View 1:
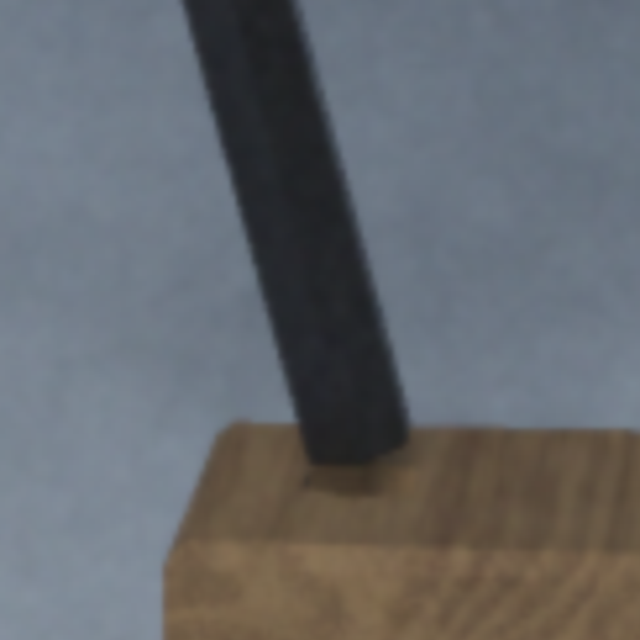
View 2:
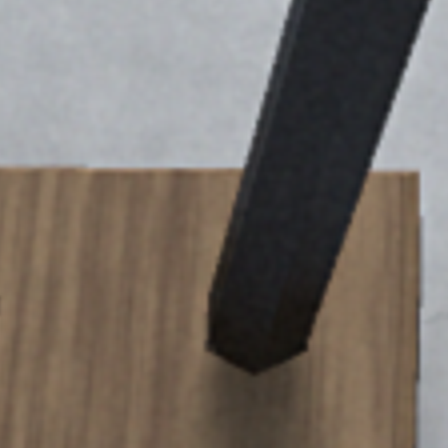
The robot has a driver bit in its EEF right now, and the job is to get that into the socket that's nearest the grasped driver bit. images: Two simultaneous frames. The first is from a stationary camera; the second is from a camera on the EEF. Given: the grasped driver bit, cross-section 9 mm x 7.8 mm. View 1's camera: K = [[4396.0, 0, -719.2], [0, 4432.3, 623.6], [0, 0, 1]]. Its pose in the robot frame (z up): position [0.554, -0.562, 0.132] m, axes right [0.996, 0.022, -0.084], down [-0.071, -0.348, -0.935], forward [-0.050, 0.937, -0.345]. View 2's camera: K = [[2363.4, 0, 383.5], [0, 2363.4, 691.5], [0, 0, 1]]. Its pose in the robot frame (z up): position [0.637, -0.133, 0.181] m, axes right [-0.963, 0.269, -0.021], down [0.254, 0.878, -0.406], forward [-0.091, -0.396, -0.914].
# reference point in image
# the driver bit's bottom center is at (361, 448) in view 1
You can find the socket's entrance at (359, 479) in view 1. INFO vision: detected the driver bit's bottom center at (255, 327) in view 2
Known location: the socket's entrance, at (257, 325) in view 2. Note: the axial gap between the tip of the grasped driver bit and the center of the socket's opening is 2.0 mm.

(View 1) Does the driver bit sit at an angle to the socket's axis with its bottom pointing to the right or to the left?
right
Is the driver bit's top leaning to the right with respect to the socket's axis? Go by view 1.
no
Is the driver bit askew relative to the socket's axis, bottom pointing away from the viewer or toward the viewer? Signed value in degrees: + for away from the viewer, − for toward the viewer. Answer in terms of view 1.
0.0
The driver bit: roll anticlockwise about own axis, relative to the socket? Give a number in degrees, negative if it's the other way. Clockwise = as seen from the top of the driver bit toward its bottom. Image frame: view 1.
2.4
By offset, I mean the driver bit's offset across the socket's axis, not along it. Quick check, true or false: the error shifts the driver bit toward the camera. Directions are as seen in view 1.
False
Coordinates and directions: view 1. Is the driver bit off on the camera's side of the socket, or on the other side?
the other side
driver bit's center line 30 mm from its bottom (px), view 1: (262, 81)
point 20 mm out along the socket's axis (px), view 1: (360, 227)
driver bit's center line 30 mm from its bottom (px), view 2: (331, 89)
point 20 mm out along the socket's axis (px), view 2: (238, 176)
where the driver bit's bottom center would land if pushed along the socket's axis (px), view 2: (256, 341)
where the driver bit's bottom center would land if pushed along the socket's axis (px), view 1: (361, 472)
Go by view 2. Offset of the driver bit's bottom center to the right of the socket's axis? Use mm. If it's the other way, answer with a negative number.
0
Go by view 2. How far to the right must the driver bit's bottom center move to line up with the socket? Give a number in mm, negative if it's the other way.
0
